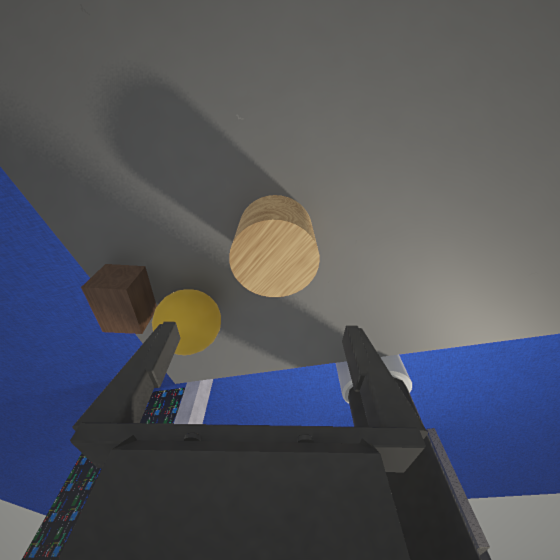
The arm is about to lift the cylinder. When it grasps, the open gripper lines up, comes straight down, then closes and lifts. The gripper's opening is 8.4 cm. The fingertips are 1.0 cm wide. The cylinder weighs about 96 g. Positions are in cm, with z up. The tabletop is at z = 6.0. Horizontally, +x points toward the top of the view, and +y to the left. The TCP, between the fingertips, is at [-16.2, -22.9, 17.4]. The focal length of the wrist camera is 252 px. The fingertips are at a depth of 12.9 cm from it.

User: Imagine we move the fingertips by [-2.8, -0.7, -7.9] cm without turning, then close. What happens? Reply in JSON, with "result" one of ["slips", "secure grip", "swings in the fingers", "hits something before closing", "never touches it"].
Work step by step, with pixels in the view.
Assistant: Open fingertips: [227, 282] and [328, 284]
Their height above the table: 3.4 cm
Way in: clear.
The fingers overlap it by 1.6 cm from their tips.
They meet a corner or a slope.
That's too steep for friction to hold.
Answer: {"result": "slips"}
